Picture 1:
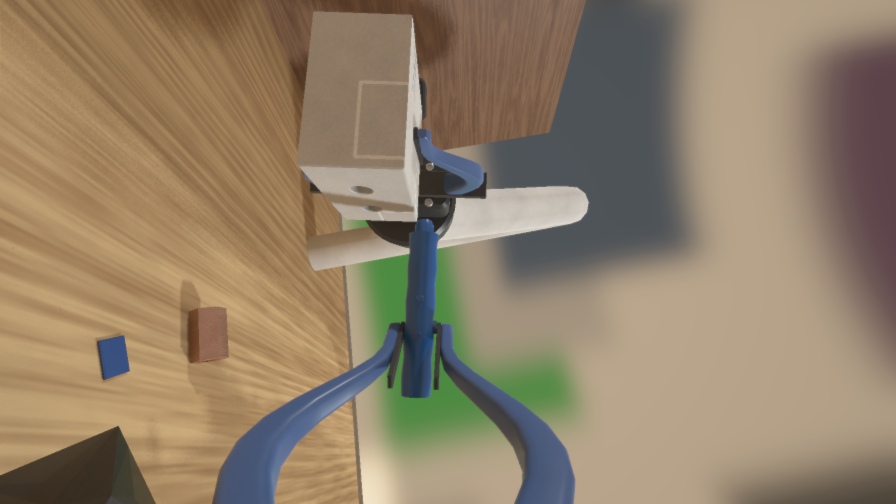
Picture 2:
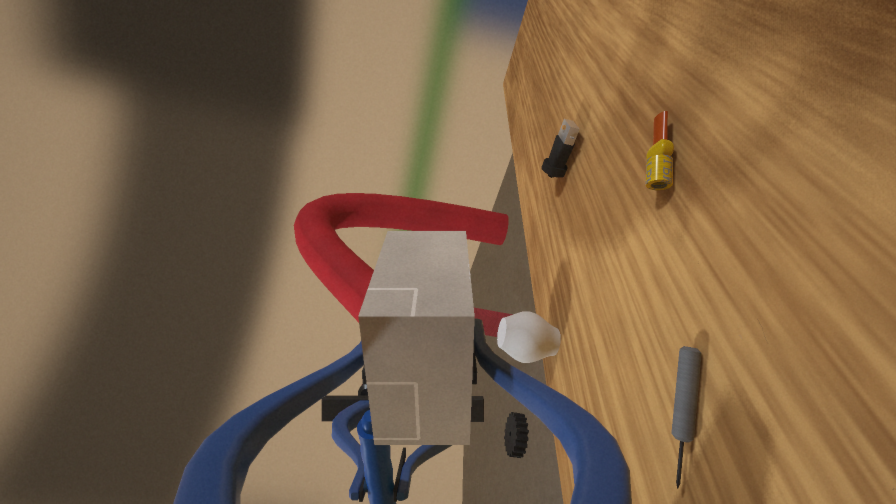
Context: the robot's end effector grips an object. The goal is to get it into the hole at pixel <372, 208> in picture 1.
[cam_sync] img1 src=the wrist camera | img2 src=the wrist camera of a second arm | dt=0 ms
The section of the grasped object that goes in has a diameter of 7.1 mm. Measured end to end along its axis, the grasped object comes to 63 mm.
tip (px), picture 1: [424, 221]
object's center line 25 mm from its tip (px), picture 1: [421, 286]
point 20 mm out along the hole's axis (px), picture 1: [368, 260]
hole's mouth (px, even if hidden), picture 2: [426, 404]
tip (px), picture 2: [370, 415]
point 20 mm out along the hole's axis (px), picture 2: [428, 442]
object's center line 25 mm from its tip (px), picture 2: [377, 461]
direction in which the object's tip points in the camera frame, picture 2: [-0.01, -0.89, -0.45]
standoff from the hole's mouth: 3.6 mm
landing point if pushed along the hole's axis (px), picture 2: [370, 408]
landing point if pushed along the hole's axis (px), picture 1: [425, 211]

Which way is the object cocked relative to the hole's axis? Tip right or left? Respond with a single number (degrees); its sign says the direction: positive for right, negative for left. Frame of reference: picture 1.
1

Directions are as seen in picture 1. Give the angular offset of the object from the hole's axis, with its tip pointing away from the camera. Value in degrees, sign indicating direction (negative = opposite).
0

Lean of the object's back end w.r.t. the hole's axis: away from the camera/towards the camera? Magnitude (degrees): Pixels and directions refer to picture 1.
0°
